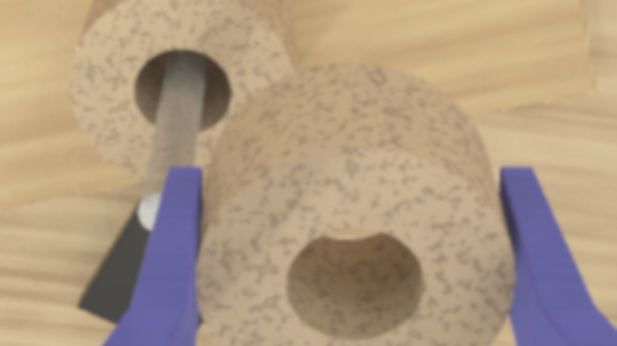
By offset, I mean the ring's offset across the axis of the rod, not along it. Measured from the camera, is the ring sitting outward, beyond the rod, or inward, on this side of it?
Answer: Inward

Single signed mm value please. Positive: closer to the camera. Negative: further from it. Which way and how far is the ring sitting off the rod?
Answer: 11.3

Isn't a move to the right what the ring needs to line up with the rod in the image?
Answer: No

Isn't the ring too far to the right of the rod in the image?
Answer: Yes
